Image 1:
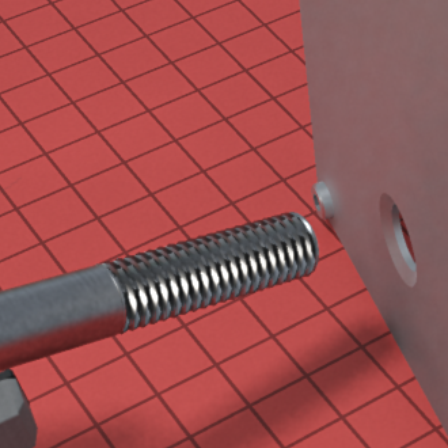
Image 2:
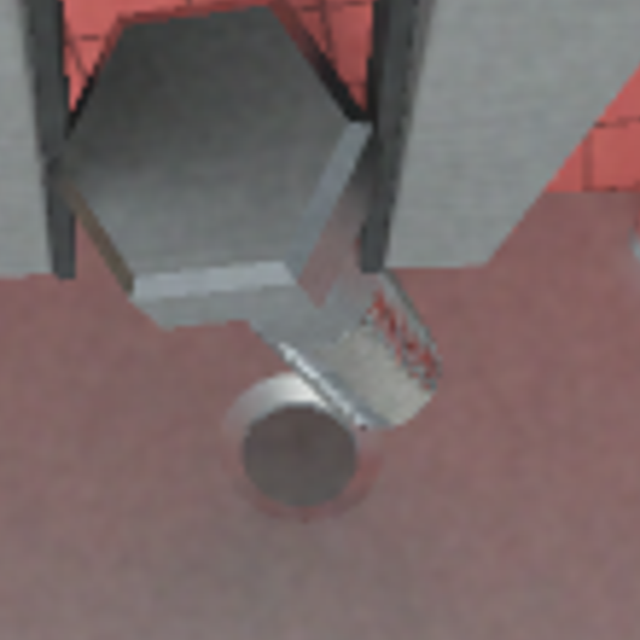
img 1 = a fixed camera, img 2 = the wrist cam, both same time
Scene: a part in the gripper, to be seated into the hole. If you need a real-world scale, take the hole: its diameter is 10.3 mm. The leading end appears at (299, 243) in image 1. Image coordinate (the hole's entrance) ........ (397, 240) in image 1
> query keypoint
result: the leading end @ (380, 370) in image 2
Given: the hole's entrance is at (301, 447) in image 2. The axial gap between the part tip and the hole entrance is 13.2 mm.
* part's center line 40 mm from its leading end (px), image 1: (49, 316)
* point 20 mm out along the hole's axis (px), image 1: (266, 280)
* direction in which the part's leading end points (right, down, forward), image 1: [0.72, -0.26, 0.65]
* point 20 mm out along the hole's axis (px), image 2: (321, 330)
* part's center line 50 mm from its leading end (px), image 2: (247, 201)
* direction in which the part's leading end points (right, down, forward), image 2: [0.25, 0.05, 0.97]
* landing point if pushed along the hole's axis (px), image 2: (362, 444)
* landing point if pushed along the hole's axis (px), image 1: (384, 218)
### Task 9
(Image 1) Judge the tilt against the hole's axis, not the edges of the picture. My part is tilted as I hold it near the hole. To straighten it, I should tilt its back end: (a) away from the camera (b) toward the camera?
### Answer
a
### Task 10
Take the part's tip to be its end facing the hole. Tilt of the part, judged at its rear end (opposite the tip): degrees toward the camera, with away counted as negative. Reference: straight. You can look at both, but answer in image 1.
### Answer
23°
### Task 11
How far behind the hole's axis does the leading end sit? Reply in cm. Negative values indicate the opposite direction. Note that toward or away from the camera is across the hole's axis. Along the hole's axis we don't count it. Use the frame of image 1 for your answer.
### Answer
0.4
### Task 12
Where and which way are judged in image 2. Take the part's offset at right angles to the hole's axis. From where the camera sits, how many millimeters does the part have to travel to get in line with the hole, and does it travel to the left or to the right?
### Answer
5 mm, to the left
